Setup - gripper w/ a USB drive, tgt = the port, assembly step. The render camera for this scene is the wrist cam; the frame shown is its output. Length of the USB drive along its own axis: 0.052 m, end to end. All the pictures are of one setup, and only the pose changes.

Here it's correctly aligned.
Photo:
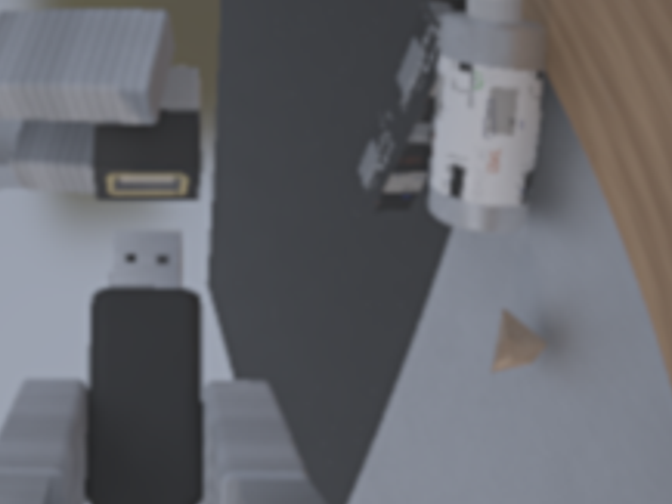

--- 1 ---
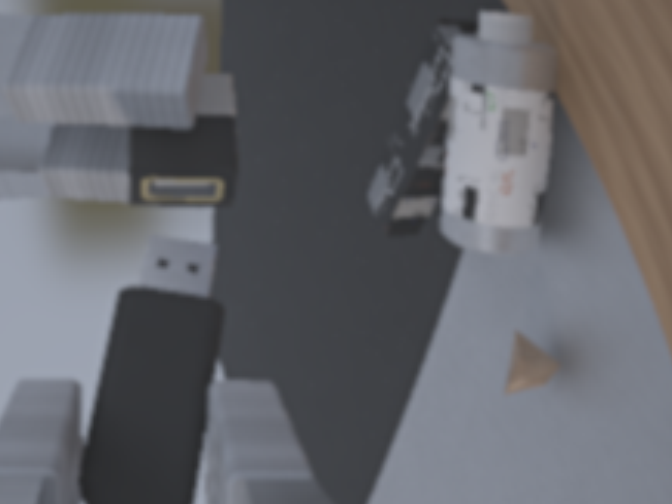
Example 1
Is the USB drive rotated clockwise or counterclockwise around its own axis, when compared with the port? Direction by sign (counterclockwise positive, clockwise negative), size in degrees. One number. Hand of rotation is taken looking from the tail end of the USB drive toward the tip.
0.0
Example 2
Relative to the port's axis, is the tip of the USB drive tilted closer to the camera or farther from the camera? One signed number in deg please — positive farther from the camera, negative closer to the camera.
+2.4
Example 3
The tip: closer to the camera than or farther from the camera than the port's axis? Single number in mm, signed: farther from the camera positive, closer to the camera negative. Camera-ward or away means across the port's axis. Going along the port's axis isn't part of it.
+3.9
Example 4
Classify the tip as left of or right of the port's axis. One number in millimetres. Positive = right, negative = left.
-0.2
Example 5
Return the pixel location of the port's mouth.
(182, 189)

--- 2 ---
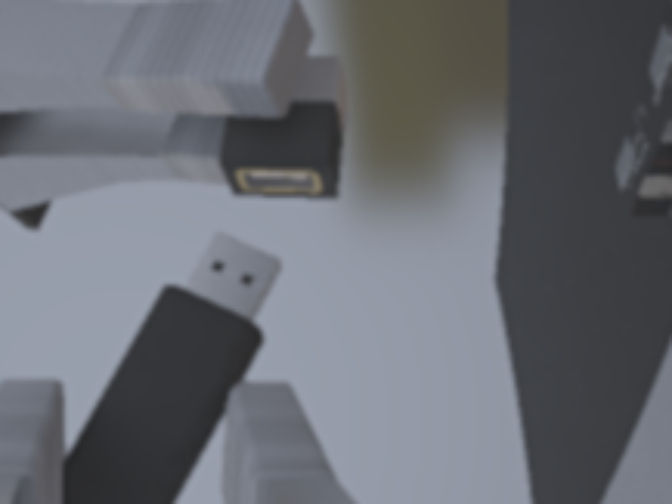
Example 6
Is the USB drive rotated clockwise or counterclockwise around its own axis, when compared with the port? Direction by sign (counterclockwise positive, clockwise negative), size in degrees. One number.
-8.0
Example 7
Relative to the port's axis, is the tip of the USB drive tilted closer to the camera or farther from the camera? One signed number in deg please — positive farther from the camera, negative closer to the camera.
-4.9
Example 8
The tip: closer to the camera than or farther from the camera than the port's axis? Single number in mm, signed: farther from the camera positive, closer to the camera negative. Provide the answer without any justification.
+1.2
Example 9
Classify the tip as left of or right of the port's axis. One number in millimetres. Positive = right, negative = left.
-3.2
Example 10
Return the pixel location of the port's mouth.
(279, 181)

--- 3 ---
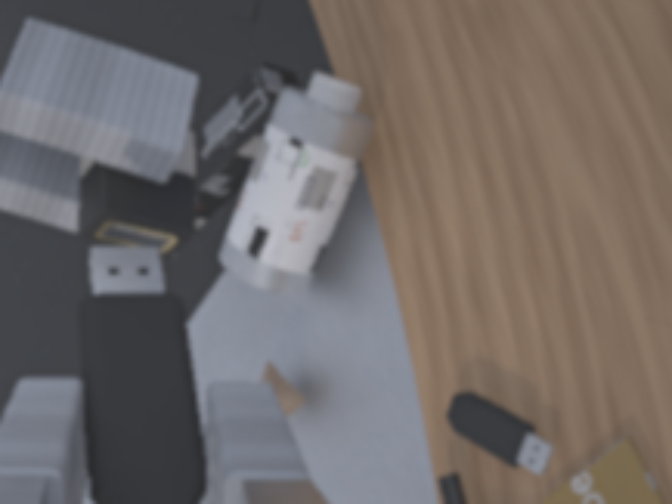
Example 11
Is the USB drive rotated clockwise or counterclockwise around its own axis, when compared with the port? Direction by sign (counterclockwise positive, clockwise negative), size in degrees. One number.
+18.8
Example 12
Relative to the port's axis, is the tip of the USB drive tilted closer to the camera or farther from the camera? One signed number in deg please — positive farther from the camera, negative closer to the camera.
+10.2
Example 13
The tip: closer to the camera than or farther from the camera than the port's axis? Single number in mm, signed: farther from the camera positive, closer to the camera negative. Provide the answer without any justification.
+0.1
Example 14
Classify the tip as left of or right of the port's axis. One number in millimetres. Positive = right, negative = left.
-2.2
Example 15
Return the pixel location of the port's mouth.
(136, 237)

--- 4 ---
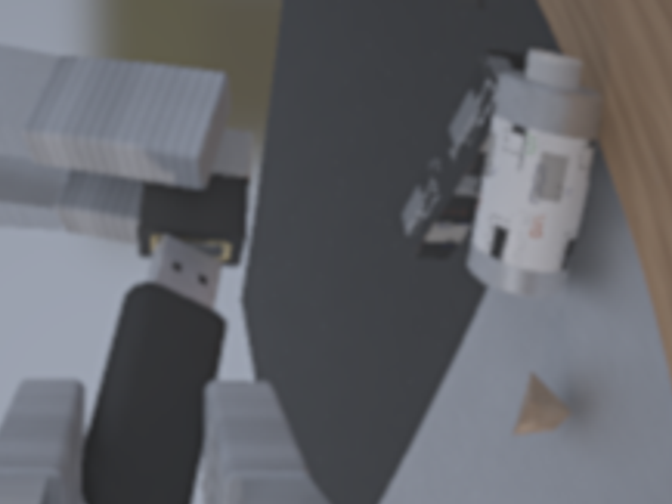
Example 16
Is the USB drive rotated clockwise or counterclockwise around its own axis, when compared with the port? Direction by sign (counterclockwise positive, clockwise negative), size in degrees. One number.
-25.5
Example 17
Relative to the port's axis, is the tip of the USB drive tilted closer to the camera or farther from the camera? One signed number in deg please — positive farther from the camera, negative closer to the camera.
+7.9
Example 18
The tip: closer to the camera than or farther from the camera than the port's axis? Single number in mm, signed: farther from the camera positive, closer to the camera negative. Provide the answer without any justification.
0.0
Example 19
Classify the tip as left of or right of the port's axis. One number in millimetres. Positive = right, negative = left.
0.0
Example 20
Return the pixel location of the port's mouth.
(190, 248)

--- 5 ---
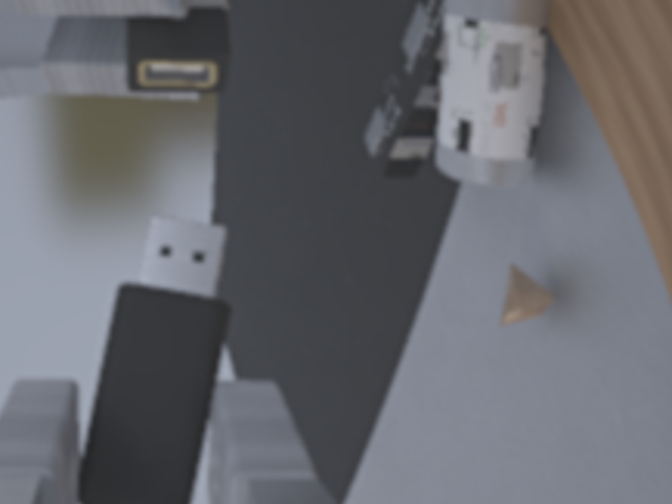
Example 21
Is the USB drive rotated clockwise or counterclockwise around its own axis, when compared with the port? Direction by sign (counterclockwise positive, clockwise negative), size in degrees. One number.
+6.0
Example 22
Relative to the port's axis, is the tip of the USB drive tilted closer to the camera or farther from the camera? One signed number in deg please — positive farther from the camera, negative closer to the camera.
-14.1
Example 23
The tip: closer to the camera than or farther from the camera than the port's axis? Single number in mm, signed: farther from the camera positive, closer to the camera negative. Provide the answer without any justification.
-2.6
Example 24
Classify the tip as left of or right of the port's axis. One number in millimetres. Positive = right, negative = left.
+1.5
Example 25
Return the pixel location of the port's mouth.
(177, 74)

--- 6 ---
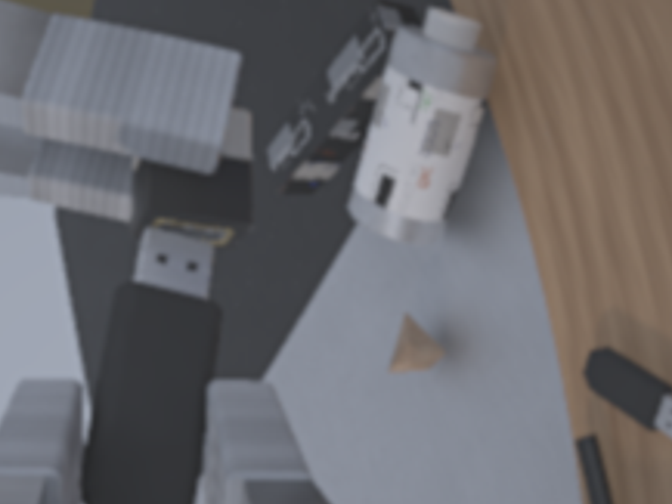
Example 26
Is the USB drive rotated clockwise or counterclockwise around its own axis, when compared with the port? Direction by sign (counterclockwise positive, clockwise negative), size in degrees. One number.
+0.9
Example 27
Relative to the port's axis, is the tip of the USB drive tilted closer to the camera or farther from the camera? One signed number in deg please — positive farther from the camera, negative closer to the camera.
+6.6
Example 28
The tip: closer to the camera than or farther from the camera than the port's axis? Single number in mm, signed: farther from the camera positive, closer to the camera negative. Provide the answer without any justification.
+1.0
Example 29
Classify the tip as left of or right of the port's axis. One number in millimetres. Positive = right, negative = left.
-2.2
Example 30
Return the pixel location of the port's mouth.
(190, 232)

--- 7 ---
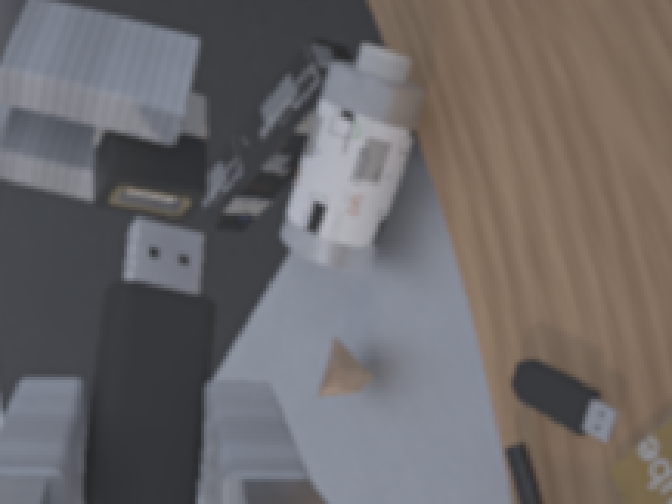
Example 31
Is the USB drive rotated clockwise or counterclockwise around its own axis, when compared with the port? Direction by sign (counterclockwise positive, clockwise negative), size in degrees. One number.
-0.8
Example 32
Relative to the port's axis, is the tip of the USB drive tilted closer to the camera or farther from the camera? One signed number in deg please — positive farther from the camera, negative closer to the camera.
-5.1
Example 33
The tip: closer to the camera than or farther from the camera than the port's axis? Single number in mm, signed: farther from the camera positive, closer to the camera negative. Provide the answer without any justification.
-8.1
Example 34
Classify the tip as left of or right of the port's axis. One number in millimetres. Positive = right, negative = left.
+3.1
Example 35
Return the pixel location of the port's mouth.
(149, 201)
